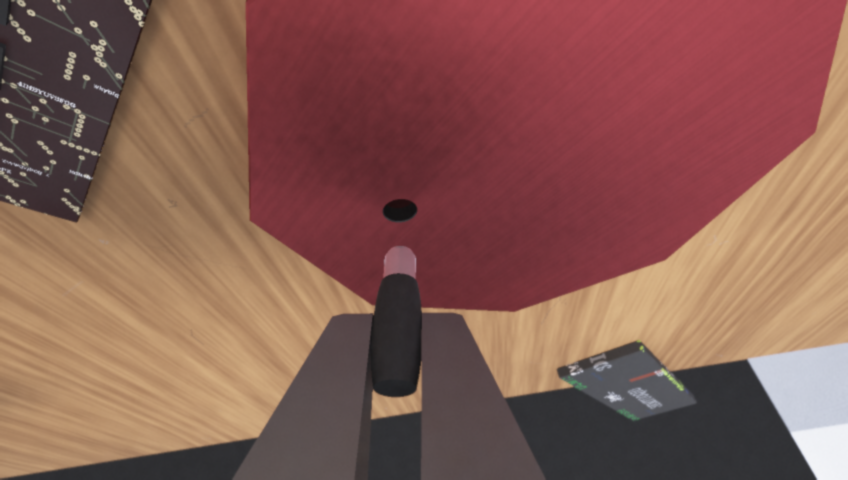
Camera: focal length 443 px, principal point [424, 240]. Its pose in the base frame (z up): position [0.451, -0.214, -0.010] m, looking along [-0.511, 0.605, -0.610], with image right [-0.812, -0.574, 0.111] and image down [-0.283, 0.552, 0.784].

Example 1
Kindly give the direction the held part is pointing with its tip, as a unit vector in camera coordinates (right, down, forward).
[0.00, -0.75, 0.66]

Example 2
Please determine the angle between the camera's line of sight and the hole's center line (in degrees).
48 degrees

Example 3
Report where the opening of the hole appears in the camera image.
[400, 211]

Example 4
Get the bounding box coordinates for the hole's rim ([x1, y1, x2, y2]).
[383, 199, 416, 221]

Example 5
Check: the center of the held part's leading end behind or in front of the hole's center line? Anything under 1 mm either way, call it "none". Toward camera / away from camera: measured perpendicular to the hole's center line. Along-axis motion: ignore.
Behind

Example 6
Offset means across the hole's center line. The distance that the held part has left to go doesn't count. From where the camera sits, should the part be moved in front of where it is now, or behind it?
in front

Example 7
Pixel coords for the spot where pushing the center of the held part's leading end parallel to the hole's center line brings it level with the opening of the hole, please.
[396, 215]

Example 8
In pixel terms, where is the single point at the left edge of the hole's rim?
[383, 212]

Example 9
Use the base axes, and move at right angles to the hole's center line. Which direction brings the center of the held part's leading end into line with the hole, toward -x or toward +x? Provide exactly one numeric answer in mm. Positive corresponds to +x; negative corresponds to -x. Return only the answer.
0.2

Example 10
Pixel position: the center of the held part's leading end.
[400, 253]

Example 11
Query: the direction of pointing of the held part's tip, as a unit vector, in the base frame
[-0.12, -0.01, -0.99]

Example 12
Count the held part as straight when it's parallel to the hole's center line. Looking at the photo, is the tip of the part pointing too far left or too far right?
It's pointing too far right.

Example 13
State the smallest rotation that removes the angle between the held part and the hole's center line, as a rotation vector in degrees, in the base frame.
[1, -7, 0]

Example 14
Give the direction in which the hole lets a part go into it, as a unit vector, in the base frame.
[0.00, 0.00, -1.00]

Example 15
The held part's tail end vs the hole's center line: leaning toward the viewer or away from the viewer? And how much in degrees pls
Toward, 4 degrees

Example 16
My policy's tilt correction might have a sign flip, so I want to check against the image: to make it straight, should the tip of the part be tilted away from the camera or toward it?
The tip should be tilted toward the camera.

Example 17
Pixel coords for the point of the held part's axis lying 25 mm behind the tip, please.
[395, 368]
